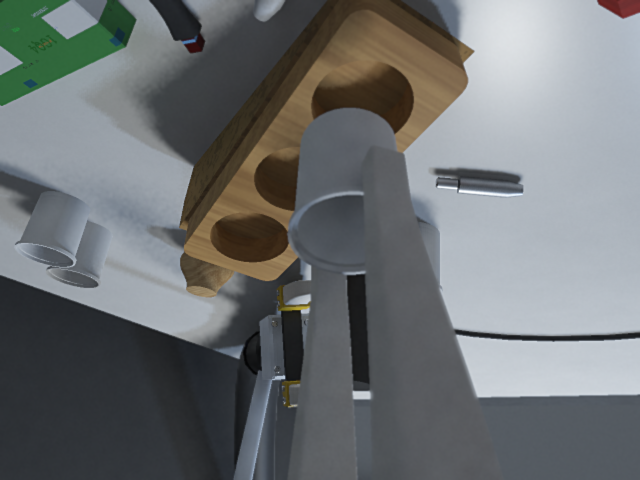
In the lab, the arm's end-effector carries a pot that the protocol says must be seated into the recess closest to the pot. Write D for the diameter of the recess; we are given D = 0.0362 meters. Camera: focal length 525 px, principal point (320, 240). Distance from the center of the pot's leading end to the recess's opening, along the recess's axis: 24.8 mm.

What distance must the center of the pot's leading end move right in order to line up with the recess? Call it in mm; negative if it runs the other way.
+6.1
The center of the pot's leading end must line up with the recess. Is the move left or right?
Right
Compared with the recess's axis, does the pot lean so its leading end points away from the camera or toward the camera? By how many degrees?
Away, 1°
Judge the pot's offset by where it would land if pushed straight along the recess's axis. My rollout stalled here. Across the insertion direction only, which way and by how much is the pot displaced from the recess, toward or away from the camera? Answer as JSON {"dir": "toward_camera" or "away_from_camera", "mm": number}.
{"dir": "toward_camera", "mm": 3.6}
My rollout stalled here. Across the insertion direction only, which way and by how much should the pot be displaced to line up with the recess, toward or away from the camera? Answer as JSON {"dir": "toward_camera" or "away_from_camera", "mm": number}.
{"dir": "away_from_camera", "mm": 3.6}
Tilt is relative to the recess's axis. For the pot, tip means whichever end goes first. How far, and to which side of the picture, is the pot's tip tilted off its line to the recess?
2° to the right
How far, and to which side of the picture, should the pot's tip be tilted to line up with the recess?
2° to the left
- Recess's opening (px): (362, 106)
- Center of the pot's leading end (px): (348, 147)
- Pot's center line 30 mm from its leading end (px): (350, 217)
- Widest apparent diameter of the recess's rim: 103 px
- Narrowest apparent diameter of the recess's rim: 84 px
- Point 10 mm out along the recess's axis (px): (364, 124)
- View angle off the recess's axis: 37°
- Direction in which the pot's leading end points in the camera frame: [0.01, -0.77, 0.64]
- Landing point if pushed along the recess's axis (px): (344, 100)
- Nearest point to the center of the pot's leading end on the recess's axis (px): (367, 153)
